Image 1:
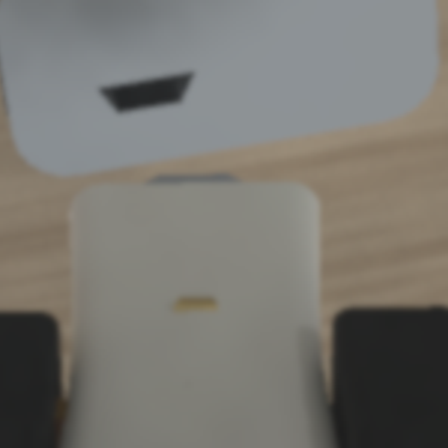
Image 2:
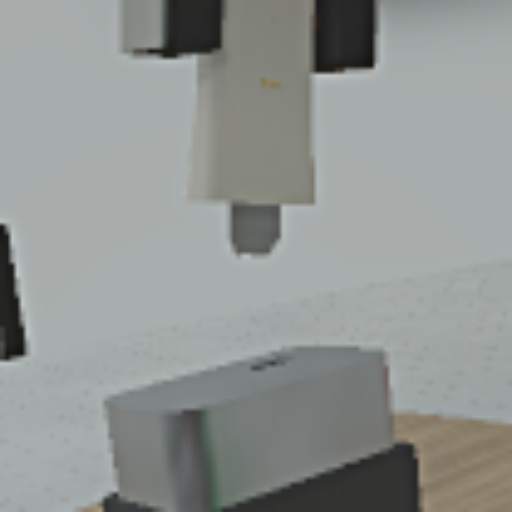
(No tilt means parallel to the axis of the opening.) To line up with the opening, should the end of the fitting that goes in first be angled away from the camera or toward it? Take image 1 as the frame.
toward

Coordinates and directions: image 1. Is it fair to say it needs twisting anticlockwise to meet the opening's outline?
Yes

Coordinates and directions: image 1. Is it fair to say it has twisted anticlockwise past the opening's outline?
No

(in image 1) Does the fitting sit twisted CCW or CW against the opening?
It sits twisted 5° CW.

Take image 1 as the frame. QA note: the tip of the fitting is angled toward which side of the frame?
Right

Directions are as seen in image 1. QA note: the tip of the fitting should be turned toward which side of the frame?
Left

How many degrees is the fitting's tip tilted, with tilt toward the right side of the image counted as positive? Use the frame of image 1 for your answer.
8°

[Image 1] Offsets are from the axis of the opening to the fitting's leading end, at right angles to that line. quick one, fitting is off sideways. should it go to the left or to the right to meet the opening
to the left
